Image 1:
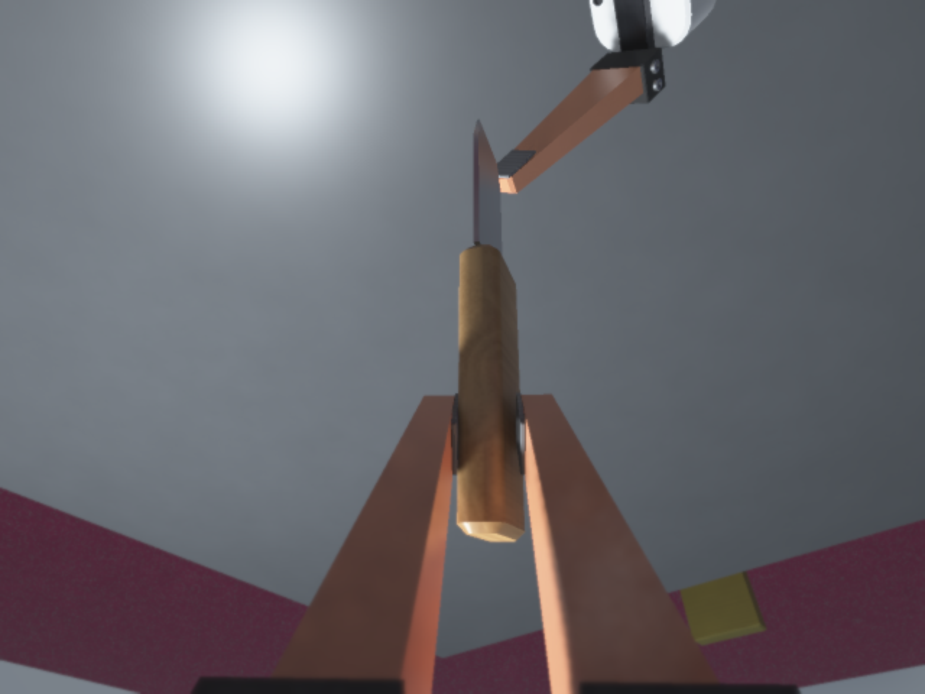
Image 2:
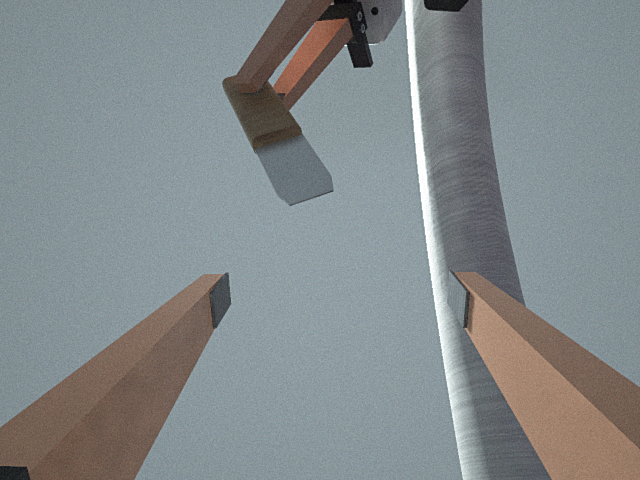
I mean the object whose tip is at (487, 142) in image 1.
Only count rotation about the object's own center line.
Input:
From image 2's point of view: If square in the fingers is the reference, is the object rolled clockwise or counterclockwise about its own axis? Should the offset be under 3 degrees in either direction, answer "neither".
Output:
Clockwise

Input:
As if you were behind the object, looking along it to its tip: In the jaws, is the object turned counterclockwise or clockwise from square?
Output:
Counterclockwise

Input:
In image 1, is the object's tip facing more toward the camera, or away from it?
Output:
Away

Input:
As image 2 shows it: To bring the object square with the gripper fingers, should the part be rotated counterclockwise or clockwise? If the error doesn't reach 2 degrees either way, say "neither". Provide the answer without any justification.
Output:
Counterclockwise
